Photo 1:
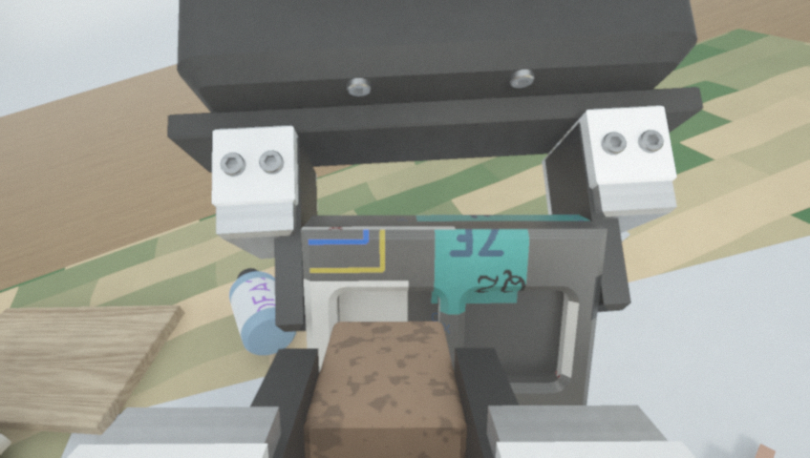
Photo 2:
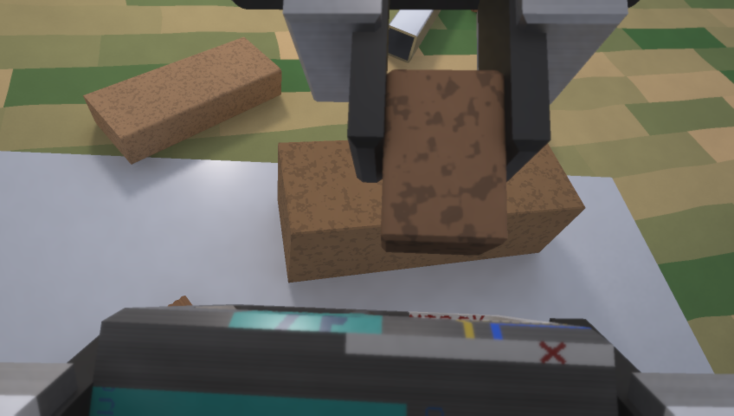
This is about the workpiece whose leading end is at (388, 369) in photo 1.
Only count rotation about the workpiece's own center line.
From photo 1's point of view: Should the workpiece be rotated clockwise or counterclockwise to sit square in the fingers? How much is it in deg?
0°
